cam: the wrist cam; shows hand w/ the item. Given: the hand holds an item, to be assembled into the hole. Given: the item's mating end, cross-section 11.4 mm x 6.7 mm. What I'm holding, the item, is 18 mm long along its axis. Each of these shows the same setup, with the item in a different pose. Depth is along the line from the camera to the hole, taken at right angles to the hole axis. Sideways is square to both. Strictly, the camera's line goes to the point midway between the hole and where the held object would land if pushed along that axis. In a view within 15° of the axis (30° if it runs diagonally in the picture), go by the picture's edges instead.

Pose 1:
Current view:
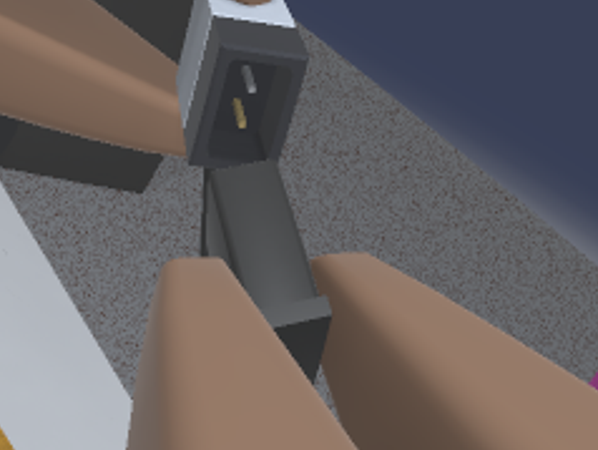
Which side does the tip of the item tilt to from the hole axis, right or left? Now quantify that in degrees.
3° left

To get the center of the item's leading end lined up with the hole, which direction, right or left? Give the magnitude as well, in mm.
3 mm right

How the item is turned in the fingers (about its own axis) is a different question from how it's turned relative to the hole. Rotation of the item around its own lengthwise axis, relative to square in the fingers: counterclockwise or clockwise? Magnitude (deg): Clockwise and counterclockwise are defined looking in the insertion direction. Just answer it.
17° counterclockwise
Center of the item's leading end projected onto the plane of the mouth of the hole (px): (227, 141)

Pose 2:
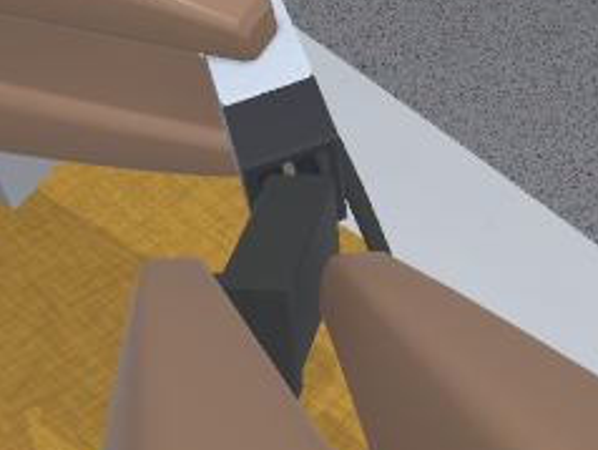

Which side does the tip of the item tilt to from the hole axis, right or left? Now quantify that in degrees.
24° right

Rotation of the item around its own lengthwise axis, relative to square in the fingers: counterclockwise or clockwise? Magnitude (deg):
26° counterclockwise
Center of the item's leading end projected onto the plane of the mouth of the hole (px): (297, 195)

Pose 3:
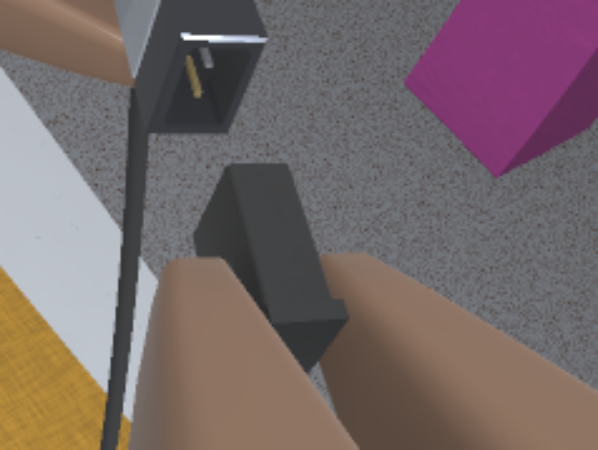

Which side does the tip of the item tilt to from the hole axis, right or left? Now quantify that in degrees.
0°

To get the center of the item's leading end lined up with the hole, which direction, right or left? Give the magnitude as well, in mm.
0 mm

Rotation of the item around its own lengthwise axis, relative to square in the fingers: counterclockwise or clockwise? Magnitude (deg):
0°
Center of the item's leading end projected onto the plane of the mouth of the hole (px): (206, 89)

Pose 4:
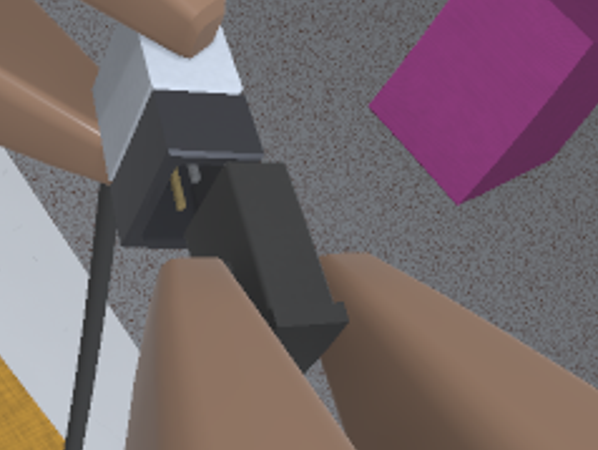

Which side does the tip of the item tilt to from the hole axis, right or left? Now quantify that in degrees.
1° left

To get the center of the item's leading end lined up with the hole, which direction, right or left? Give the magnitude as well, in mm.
4 mm left

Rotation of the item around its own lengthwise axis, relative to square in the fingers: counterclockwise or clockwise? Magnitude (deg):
3° clockwise
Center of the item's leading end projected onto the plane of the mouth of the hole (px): (232, 194)
